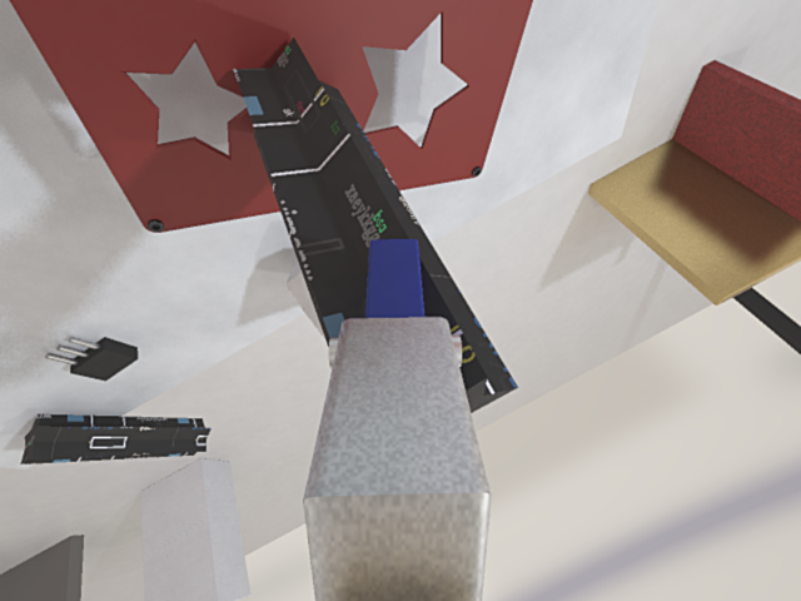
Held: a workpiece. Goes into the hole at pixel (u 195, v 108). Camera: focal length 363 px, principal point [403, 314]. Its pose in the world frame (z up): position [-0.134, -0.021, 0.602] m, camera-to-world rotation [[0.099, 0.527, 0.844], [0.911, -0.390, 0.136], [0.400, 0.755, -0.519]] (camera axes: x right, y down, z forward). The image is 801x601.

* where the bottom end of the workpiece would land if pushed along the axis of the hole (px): [286, 95]
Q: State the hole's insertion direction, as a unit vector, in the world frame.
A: [0.00, 0.00, -1.00]
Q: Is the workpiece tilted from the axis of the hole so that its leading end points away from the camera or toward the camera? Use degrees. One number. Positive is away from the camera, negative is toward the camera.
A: -4
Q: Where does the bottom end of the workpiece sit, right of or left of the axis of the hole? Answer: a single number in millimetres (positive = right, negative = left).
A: 37.3
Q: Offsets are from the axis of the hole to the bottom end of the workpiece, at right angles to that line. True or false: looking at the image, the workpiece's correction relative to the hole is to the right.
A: False
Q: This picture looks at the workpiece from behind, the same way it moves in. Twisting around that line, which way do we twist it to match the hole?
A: Clockwise.
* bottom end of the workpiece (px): [287, 97]
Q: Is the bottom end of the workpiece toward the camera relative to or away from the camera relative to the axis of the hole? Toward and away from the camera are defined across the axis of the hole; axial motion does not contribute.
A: away
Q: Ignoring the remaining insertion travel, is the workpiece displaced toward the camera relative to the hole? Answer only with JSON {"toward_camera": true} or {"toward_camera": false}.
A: {"toward_camera": false}
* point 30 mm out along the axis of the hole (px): [203, 146]
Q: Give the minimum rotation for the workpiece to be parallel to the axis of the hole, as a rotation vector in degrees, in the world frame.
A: [-1, -4, 0]
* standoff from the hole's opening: 1.6 mm
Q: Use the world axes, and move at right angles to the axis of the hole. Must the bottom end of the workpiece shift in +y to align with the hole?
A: no
